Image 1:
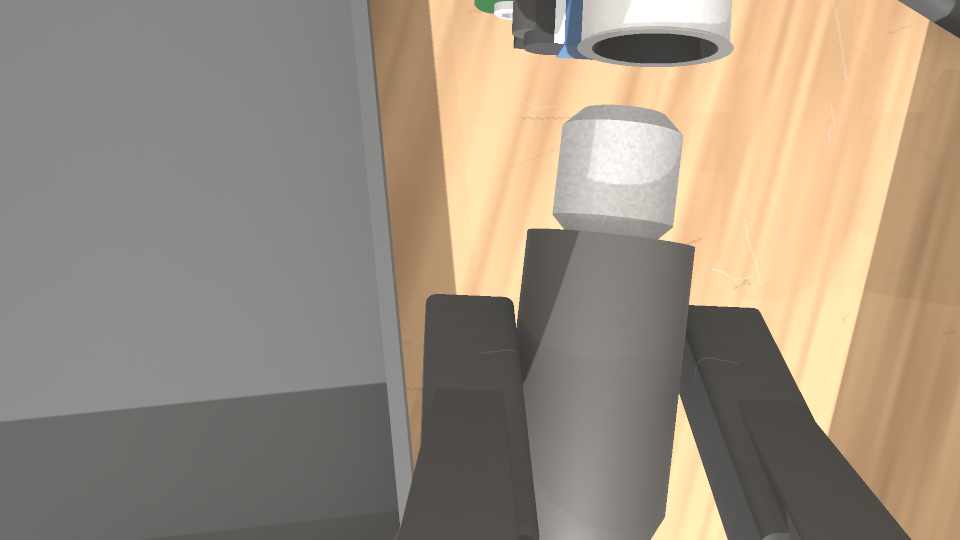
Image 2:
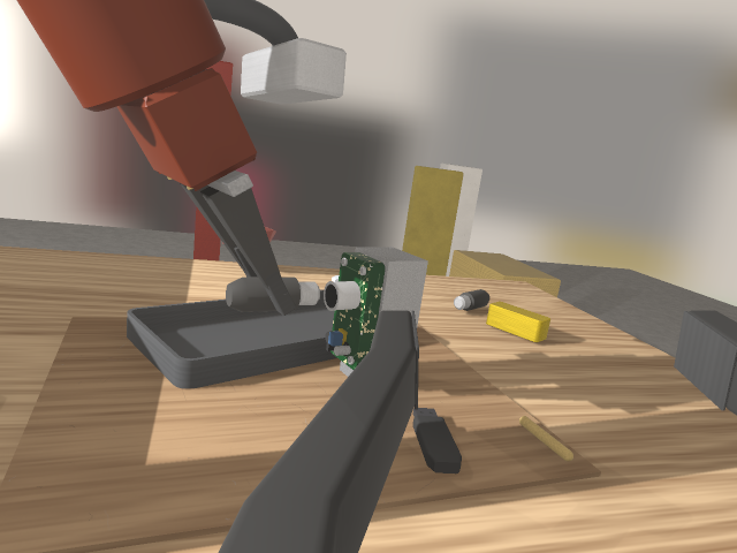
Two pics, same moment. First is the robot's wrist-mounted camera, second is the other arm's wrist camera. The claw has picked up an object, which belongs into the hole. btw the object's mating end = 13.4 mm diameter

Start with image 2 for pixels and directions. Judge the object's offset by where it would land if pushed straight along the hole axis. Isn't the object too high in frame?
Yes

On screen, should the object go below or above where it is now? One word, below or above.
below

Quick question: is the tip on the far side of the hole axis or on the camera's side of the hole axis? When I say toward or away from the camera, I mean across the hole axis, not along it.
Far side

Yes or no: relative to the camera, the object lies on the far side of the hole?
Yes

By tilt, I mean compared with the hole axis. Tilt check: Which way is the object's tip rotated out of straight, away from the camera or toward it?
The tip is rotated 4° toward the camera.

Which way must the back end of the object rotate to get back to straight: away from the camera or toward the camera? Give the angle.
Toward the camera, 4°
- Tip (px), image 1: (624, 113)
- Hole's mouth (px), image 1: (654, 49)
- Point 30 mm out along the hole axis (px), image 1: (642, 315)
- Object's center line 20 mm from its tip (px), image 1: (604, 292)
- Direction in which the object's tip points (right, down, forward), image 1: [0.11, -0.99, 0.01]
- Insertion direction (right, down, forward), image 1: [0.05, -1.00, 0.00]
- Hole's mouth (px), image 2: (331, 296)
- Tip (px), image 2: (316, 293)
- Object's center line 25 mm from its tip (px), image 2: (275, 294)
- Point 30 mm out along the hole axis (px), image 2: (283, 298)
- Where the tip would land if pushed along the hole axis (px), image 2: (328, 292)
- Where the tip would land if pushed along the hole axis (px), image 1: (627, 44)

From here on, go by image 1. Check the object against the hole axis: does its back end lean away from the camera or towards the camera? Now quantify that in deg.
Towards, 1°
